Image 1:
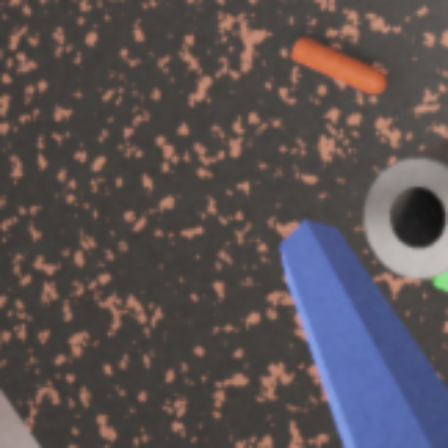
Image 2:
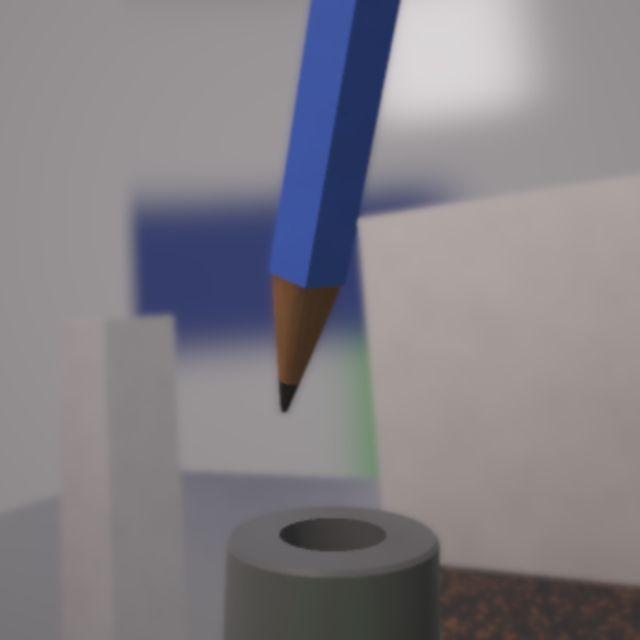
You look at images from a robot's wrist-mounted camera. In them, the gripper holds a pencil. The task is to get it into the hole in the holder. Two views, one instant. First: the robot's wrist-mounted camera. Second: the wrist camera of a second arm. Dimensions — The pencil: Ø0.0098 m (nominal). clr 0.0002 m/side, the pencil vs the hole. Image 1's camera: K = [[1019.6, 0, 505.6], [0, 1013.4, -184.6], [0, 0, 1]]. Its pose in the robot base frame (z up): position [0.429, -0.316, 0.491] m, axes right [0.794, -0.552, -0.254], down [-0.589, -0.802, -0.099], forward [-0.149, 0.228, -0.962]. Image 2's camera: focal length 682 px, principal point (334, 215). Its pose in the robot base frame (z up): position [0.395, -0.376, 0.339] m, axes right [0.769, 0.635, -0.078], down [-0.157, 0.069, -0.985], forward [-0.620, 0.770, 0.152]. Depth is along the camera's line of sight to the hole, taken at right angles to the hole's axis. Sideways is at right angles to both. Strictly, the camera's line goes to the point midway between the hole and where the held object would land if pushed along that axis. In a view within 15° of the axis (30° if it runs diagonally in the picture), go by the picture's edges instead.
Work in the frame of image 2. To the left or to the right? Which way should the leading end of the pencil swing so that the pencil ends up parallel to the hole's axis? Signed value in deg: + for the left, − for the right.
-9

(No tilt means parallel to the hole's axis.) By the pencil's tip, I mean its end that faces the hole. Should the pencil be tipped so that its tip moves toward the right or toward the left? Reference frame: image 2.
Its tip should move toward the right.

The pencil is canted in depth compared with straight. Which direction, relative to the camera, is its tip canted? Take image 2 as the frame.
Away from the camera

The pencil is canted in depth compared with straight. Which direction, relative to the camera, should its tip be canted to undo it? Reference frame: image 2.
Toward the camera

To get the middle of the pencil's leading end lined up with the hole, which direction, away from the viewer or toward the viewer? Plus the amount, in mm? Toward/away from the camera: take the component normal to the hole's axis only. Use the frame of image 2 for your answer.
17 mm toward

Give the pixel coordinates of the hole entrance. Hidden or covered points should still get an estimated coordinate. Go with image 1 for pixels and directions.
(417, 217)

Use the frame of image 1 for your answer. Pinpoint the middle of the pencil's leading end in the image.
(300, 229)

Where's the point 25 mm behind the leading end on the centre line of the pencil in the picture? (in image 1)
(315, 261)

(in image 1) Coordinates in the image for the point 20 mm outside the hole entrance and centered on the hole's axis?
(377, 243)

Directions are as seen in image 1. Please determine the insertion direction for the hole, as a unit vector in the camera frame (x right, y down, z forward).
[0.23, 0.18, 0.96]

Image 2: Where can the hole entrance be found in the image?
(332, 533)

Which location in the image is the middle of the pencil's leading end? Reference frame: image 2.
(284, 410)

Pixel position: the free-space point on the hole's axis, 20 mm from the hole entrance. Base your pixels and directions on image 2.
(333, 321)

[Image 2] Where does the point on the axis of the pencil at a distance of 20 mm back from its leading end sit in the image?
(310, 262)

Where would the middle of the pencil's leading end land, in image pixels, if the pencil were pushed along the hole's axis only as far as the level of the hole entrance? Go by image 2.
(282, 490)

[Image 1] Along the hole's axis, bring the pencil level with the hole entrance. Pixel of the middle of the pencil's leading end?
(322, 218)
